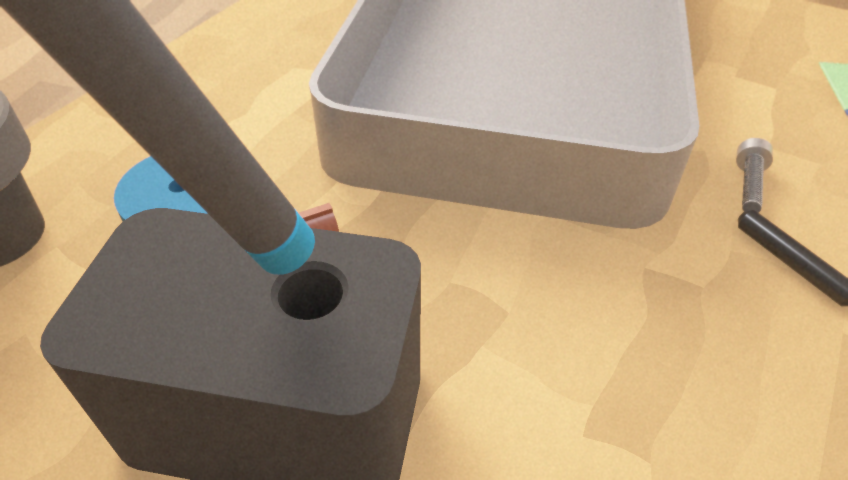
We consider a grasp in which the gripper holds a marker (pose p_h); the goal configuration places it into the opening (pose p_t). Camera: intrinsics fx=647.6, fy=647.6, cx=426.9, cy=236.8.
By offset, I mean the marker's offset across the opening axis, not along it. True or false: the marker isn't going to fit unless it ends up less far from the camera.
True
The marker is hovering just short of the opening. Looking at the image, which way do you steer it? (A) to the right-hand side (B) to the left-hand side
A
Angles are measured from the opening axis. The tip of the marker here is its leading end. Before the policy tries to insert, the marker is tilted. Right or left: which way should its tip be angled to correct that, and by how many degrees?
Left, 19 degrees
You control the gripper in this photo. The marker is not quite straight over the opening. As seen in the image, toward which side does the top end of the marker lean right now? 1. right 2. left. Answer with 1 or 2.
2
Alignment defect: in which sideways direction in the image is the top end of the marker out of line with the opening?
Left
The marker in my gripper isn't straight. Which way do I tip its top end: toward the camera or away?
Away from the camera.
